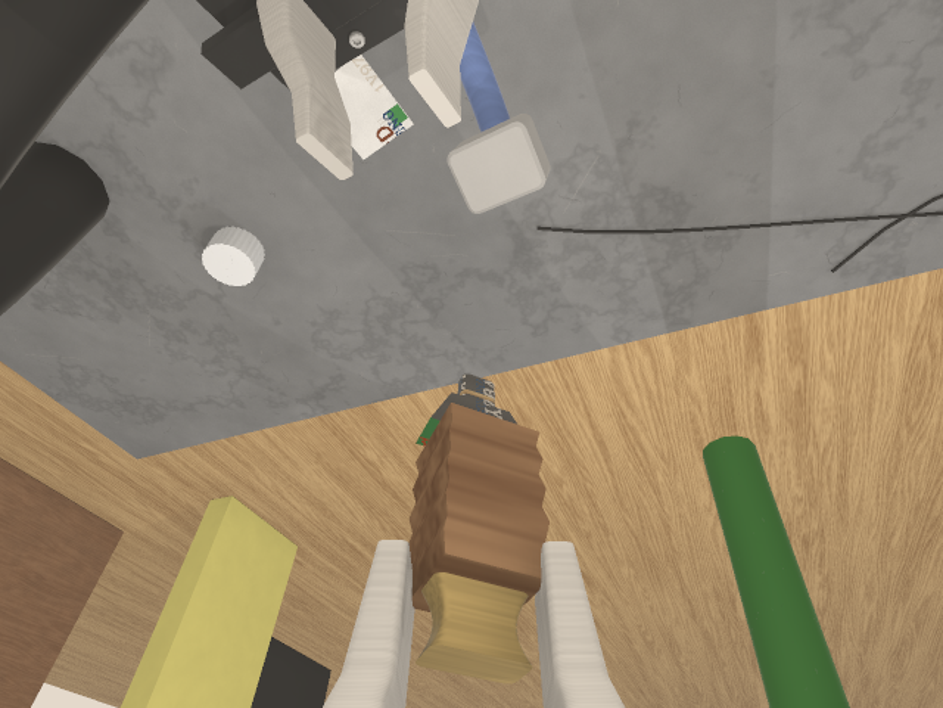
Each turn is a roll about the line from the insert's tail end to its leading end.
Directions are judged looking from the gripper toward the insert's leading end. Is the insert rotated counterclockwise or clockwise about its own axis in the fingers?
Clockwise
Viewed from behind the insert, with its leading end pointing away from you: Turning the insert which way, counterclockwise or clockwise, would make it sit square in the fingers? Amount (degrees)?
24° counterclockwise
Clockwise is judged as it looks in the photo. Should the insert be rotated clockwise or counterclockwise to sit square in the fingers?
Counterclockwise
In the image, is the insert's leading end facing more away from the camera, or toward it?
Away
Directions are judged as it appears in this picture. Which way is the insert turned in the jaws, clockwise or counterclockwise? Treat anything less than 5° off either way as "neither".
Clockwise
